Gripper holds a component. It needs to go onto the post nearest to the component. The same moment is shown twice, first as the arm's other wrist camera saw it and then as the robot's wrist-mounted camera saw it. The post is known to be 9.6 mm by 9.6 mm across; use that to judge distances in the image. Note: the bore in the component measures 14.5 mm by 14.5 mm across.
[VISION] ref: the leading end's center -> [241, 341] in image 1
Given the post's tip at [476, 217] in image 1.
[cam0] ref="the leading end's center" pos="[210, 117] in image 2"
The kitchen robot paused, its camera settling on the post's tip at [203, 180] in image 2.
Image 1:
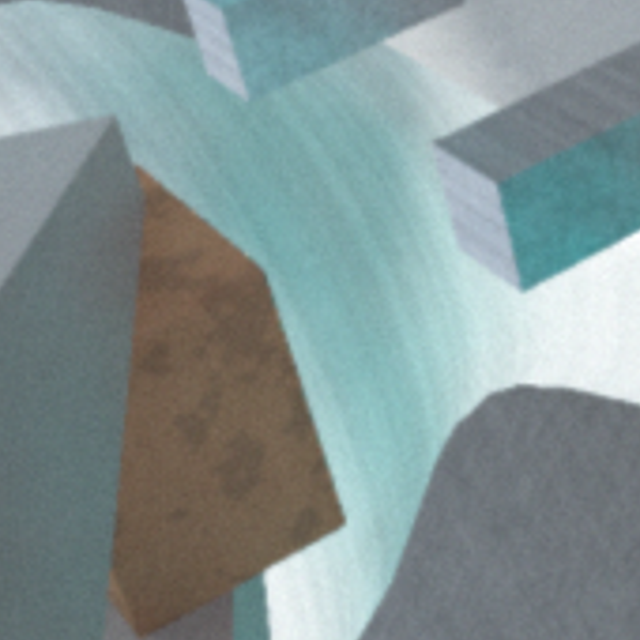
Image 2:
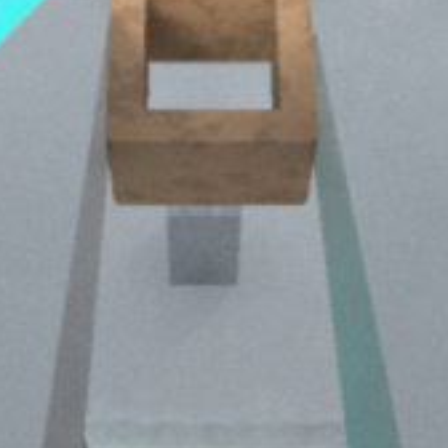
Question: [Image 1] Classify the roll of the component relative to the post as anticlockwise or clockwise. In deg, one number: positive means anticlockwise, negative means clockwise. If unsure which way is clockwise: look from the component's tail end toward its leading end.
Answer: 0.0
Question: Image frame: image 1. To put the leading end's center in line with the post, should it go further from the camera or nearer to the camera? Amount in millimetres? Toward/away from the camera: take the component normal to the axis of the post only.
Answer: Further, 1.7 mm
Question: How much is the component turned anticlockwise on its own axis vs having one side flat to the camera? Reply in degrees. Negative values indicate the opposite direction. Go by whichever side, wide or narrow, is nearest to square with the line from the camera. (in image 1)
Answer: -32.3
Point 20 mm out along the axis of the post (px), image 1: [243, 335]
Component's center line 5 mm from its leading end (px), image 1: [178, 373]
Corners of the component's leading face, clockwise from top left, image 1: [133, 157], [265, 267], [351, 530], [220, 400]
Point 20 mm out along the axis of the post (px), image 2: [204, 108]
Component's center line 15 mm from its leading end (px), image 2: [211, 53]
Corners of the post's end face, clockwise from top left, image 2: [167, 147], [240, 147], [241, 215], [166, 215]
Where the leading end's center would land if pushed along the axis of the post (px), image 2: [208, 192]
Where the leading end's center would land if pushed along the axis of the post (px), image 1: [485, 218]
